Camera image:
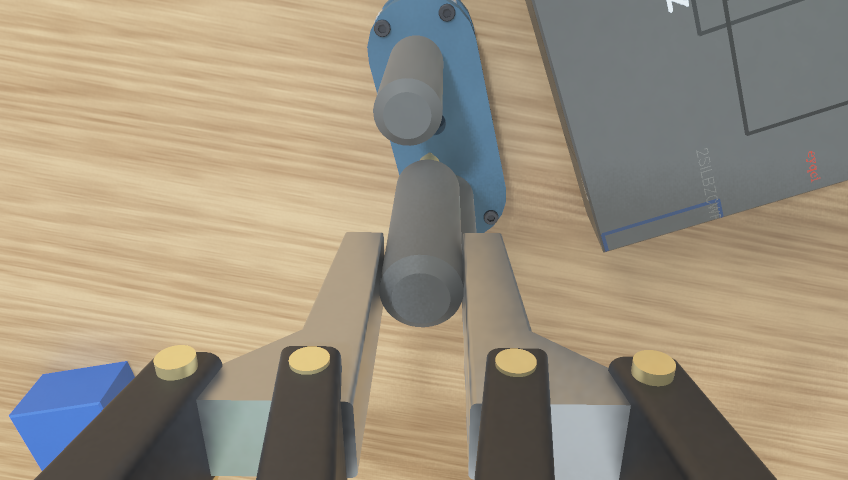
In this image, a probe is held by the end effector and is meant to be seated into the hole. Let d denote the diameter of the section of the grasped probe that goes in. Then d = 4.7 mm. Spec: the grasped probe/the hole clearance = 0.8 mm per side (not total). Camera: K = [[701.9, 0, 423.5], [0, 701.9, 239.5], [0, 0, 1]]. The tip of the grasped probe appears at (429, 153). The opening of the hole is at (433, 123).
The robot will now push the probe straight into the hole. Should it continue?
Yes. It's lined up and straight, so push it straight in.
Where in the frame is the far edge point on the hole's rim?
(432, 135)
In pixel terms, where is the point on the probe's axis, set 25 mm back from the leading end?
(427, 196)
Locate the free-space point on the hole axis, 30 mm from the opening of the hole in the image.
(431, 165)
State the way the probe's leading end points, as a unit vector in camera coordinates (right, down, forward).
[0.03, -0.45, 0.89]
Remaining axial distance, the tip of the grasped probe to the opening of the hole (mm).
21.6 mm
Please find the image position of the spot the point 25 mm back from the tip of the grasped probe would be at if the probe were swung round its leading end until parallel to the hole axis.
(427, 197)
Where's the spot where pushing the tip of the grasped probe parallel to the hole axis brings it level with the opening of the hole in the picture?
(431, 124)
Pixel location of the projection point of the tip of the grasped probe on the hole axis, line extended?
(432, 152)
